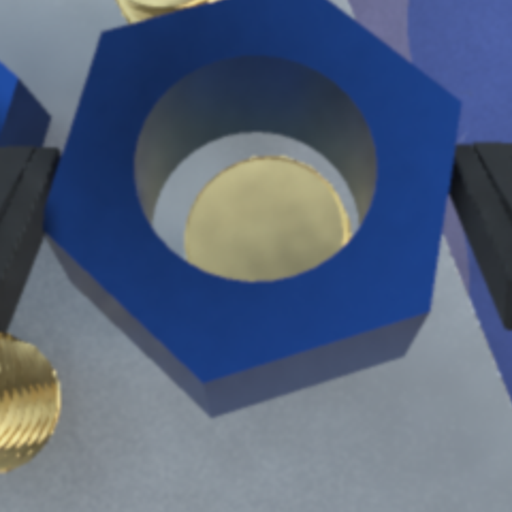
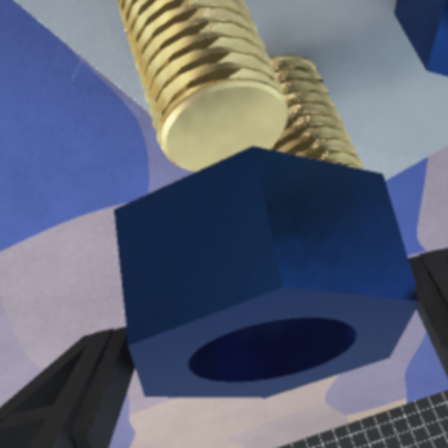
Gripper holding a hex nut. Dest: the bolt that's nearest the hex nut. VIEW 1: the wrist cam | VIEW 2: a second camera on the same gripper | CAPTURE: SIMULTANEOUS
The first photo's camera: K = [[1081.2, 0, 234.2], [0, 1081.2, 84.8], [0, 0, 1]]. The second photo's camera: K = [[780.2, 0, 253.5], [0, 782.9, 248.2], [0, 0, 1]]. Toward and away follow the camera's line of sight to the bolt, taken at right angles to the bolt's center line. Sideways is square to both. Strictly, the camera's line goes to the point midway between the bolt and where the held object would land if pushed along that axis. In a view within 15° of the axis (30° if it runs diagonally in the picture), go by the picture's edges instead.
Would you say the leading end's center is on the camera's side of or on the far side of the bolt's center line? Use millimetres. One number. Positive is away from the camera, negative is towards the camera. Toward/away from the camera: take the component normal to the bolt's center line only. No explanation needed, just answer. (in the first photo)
-4.8

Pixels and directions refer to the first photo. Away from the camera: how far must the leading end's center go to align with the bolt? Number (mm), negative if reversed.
4.8

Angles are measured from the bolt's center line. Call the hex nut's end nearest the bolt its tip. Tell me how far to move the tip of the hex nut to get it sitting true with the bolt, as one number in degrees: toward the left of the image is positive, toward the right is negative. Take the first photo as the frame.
-8.1°

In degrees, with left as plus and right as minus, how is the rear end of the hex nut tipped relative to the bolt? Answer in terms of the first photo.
-8.1°
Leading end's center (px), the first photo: (255, 227)
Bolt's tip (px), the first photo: (264, 233)
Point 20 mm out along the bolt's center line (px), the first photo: (239, 181)
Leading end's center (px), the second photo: (248, 227)
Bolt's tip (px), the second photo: (226, 132)
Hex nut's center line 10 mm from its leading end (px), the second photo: (262, 298)
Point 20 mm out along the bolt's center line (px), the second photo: (267, 244)
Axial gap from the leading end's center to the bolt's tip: 19.4 mm
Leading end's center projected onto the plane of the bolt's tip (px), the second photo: (209, 116)
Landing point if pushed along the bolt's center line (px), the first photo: (278, 272)
